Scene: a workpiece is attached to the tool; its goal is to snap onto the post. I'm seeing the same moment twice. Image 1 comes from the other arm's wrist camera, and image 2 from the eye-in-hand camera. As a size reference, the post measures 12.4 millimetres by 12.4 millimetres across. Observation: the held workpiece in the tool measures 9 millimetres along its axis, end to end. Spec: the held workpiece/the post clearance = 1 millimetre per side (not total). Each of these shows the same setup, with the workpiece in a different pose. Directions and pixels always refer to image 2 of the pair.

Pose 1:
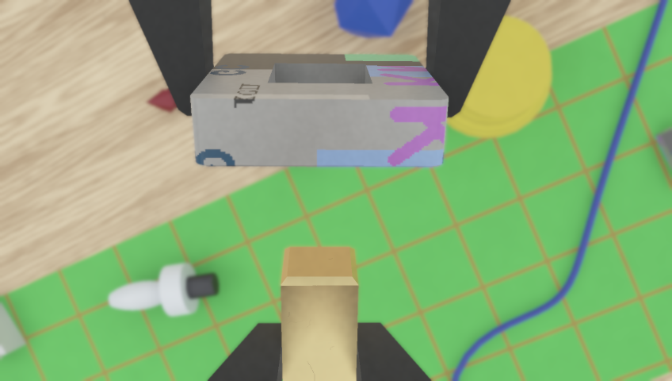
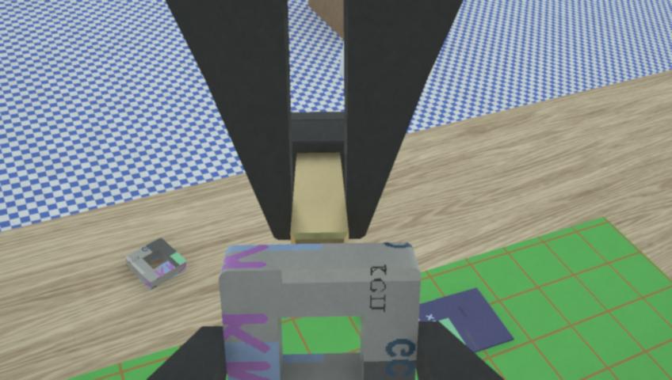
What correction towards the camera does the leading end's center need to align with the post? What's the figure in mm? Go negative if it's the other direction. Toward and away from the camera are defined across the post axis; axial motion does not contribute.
0.0
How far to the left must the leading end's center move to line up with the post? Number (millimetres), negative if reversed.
0.0
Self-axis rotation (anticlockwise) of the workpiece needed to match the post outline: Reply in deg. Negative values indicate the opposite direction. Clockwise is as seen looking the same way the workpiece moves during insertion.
0
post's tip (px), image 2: (320, 260)
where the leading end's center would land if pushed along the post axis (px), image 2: (320, 260)
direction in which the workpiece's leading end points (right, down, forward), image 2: [-0.03, -0.39, 0.92]
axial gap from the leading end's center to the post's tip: 22.4 mm

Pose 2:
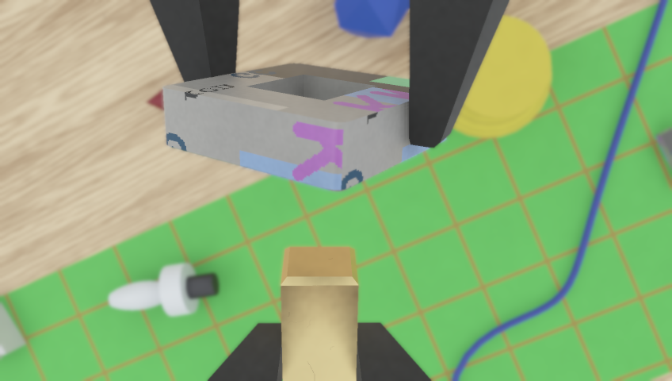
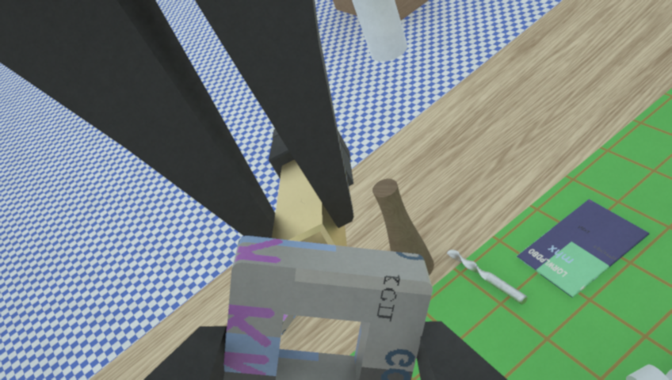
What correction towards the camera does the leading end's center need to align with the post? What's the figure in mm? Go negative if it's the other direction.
1.4
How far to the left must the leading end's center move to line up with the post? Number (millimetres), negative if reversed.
2.2
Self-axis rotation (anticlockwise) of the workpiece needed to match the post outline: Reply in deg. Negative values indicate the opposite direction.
36
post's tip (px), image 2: (310, 261)
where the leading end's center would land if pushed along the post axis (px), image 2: (320, 267)
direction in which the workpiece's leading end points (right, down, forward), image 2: [-0.03, -0.42, 0.91]
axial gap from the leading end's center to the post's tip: 19.9 mm

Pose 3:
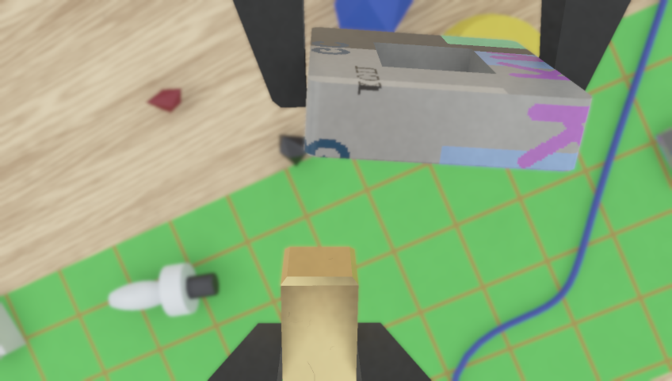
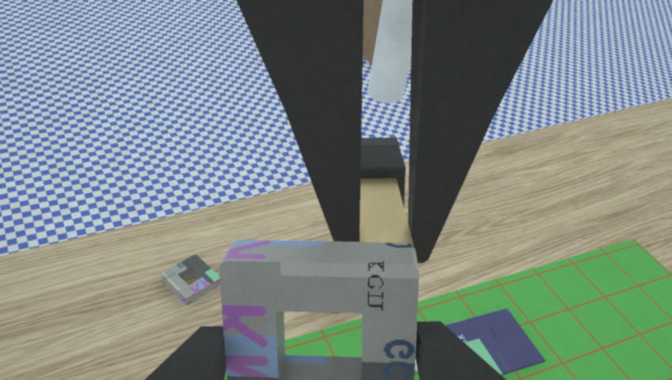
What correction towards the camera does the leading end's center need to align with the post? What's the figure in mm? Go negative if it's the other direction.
-8.3
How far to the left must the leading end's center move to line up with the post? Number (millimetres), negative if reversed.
-13.8
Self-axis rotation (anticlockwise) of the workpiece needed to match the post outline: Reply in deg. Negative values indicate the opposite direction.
0
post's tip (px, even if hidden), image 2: (388, 283)
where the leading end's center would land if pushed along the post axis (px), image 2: (325, 255)
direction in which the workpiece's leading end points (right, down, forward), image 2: [0.06, -0.32, 0.95]
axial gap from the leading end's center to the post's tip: 26.3 mm

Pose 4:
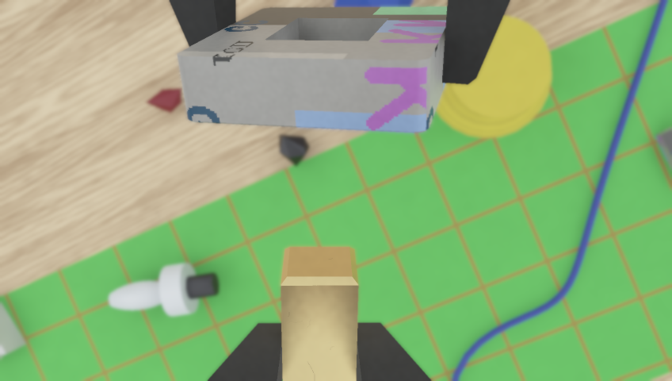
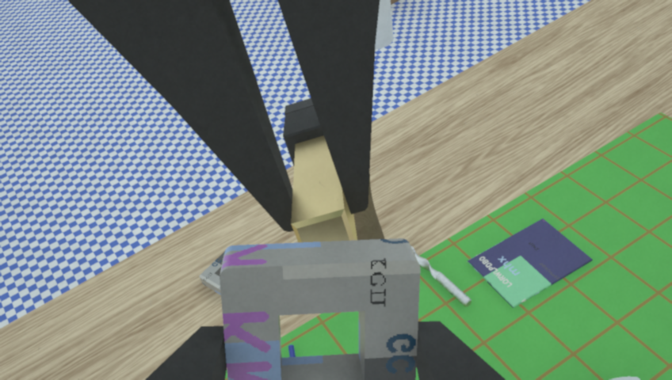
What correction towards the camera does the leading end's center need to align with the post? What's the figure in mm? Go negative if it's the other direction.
0.3
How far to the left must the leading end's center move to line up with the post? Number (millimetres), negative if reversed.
-1.9
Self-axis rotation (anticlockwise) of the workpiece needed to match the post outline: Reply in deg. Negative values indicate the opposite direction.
17
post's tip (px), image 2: (325, 241)
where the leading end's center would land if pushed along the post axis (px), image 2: (317, 243)
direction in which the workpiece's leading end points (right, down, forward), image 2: [-0.08, -0.34, 0.94]
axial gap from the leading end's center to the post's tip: 29.0 mm

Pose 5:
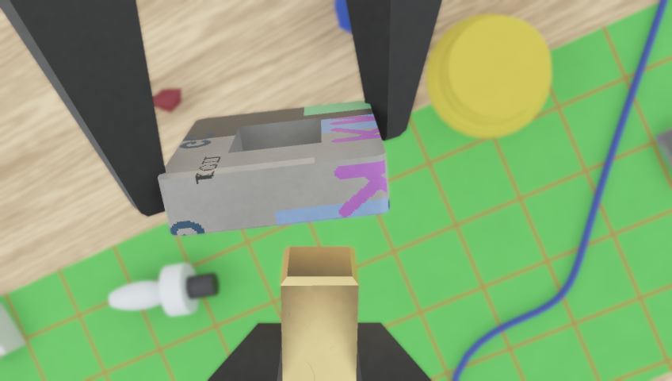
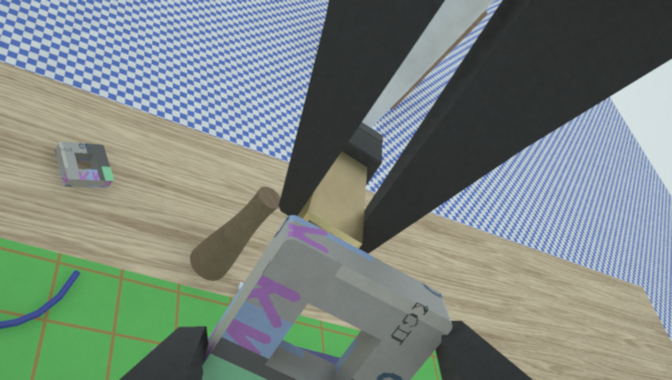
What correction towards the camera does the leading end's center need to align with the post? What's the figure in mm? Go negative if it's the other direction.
7.8
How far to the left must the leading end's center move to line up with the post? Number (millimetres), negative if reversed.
3.2
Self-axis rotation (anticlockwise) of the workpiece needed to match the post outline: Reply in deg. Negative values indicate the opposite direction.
0
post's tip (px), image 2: (318, 253)
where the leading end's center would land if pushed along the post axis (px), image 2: (327, 291)
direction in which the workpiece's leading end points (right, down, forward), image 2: [-0.03, -0.39, 0.92]
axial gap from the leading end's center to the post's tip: 11.2 mm

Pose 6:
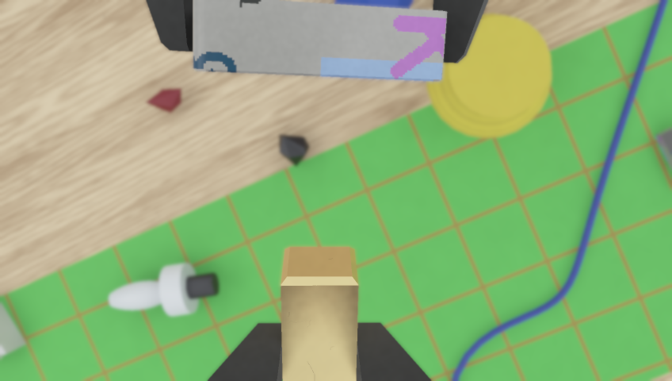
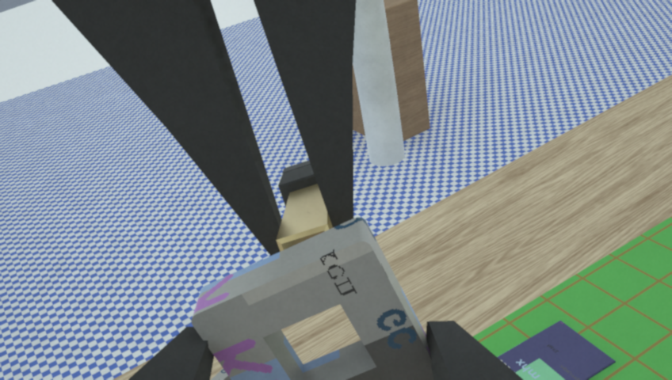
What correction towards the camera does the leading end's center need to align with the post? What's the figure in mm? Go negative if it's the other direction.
1.8
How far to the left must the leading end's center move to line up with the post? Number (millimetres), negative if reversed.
2.9
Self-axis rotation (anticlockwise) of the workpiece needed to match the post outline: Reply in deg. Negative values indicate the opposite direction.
-8
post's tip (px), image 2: (310, 257)
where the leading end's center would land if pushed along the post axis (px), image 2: (322, 265)
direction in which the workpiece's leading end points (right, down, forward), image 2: [-0.03, -0.39, 0.92]
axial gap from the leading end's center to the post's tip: 30.6 mm
